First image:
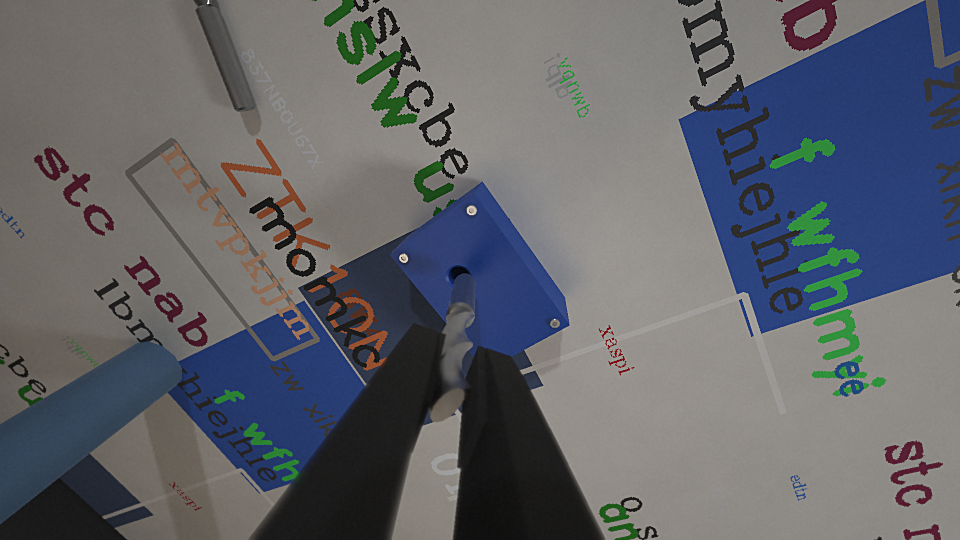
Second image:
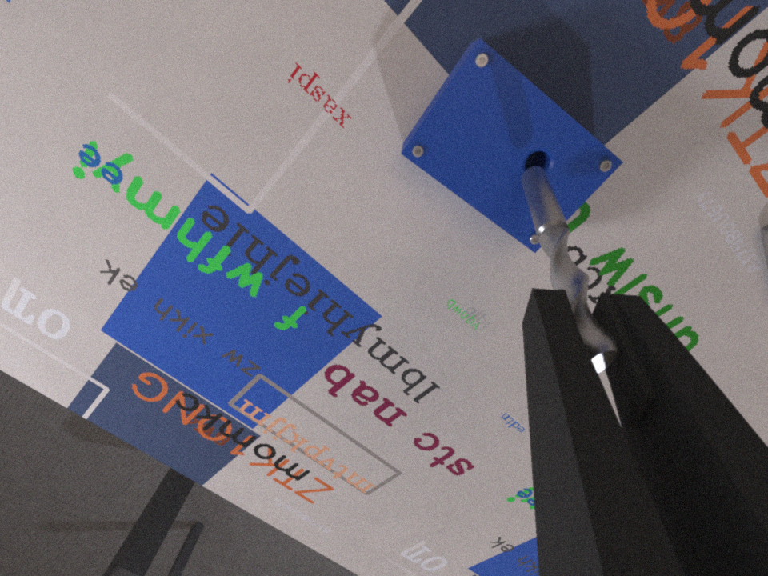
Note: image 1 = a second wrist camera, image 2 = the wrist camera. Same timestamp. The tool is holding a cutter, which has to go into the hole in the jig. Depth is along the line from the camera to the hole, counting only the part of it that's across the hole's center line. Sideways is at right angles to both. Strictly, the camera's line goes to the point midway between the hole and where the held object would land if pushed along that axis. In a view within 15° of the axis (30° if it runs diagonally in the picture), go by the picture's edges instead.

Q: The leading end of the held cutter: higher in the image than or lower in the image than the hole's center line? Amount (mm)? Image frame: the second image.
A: 3 mm lower
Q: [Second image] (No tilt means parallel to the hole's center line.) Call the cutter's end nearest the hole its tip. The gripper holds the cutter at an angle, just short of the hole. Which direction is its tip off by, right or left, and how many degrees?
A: Right, 3 degrees
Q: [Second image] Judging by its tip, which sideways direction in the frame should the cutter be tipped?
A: Left
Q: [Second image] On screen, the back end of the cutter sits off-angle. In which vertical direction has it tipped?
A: Down
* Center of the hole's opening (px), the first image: [458, 277]
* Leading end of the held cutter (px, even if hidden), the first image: [465, 283]
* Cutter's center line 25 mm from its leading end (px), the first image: [462, 298]
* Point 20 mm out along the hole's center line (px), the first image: [450, 294]
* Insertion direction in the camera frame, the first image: [0.12, -0.38, 0.92]
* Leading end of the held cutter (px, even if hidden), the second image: [533, 177]
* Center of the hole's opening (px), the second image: [538, 164]
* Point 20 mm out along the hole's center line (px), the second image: [551, 174]
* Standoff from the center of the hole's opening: 11 mm
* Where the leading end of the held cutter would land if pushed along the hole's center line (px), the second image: [527, 171]
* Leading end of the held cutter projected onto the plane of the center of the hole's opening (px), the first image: [468, 274]
